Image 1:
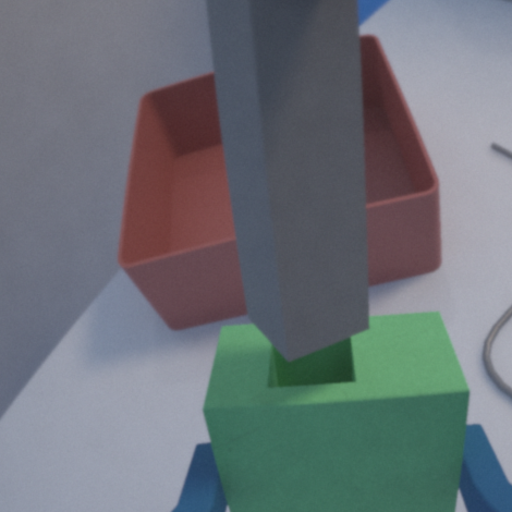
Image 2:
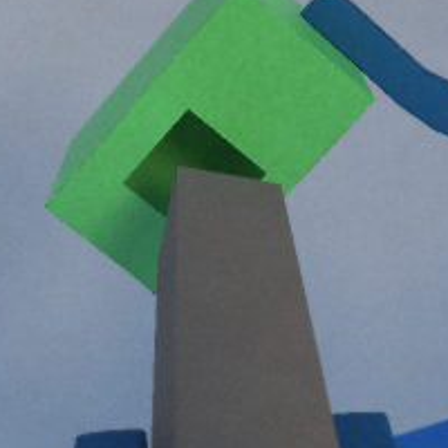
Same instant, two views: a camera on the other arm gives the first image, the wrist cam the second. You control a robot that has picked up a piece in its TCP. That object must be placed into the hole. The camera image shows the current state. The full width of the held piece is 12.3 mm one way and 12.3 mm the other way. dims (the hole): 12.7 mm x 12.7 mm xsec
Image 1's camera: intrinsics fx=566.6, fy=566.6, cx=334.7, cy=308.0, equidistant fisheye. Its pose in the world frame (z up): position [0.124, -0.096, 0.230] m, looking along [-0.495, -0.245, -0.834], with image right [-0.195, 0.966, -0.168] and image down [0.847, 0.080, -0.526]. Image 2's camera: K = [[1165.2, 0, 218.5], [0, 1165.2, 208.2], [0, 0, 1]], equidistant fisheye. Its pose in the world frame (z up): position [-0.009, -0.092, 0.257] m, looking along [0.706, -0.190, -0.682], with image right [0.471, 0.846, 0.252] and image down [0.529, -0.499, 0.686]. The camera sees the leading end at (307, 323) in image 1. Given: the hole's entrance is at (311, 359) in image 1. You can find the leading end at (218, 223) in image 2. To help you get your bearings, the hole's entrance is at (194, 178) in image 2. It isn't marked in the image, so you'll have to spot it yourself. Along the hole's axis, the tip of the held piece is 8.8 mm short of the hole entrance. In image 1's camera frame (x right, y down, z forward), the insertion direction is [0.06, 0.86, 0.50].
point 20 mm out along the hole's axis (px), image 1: (299, 236)
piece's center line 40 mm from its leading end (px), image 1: (280, 18)
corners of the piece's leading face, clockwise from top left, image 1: (248, 318), (322, 291), (369, 329), (288, 362)
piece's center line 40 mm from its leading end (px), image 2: (233, 404)
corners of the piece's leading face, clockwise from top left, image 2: (177, 165), (281, 184), (258, 278), (157, 260)
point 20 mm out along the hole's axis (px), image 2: (190, 239)
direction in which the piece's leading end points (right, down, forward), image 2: [-0.03, -0.38, 0.92]
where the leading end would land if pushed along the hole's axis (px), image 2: (218, 197)
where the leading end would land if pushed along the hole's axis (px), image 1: (312, 374)
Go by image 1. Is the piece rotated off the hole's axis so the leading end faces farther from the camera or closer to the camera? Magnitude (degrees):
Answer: farther, 2°
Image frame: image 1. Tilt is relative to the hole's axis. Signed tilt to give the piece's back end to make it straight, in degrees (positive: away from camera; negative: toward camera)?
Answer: +2°
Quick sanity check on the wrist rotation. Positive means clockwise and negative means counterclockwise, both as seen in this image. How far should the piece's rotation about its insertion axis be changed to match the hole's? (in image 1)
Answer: 29°
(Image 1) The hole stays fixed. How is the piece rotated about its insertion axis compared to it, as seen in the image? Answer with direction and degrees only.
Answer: counterclockwise 29 degrees
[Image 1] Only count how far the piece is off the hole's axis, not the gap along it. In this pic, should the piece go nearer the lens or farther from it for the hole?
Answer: Farther
